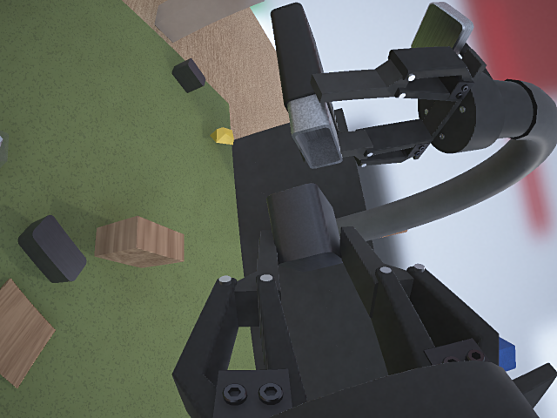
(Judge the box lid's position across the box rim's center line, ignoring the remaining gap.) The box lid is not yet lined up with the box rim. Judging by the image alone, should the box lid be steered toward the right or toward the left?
Toward the right
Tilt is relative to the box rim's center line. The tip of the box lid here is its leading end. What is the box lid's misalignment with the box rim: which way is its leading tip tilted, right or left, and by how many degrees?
Left, 4.3 degrees
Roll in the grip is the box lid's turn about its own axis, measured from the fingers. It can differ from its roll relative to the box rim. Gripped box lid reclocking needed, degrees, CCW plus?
-22.4°
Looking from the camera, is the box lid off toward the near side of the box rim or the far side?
Near side
